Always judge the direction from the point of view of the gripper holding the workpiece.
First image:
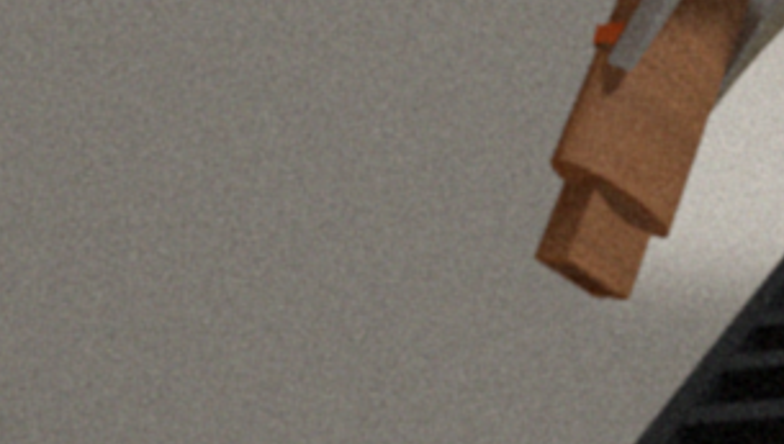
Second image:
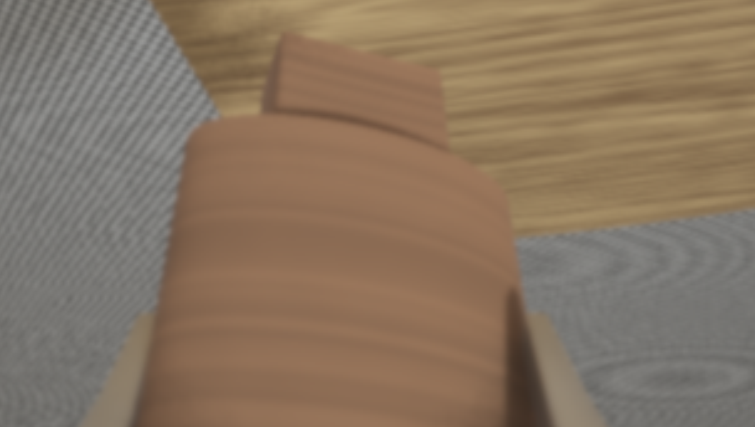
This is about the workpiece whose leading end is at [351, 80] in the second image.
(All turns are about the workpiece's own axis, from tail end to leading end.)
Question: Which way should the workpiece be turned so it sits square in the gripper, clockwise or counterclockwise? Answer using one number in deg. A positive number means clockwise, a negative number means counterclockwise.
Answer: -17
